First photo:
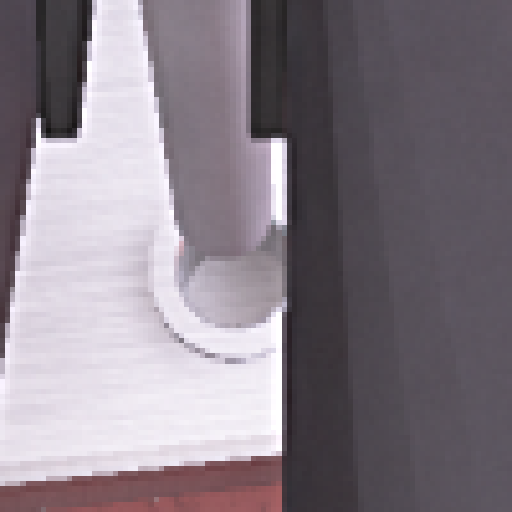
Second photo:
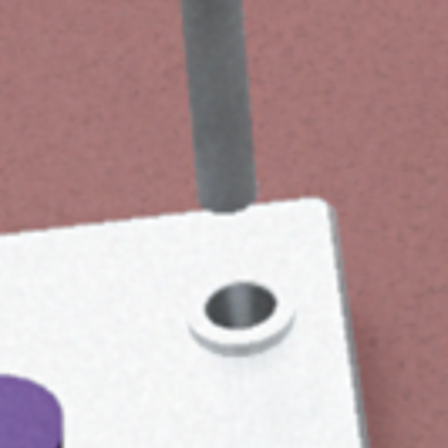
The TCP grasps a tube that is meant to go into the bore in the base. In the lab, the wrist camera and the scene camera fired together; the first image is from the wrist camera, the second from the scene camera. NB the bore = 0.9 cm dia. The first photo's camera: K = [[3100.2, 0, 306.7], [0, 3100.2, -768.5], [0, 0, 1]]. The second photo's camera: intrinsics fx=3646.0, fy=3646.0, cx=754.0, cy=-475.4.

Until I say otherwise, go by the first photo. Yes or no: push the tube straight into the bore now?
Yes. It's lined up and straight, so push it straight in.

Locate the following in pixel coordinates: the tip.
(223, 207)

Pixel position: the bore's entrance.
(235, 266)

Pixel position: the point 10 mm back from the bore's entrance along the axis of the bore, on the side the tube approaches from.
(232, 238)

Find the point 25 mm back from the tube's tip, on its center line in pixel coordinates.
(214, 121)

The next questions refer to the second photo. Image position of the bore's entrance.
(240, 305)

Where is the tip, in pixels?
(227, 196)

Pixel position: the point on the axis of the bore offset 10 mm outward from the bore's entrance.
(235, 244)

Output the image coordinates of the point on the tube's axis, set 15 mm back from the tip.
(219, 100)

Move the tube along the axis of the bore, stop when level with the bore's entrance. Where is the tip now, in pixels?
(237, 308)

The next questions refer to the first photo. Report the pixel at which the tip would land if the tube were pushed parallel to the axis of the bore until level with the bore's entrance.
(230, 260)
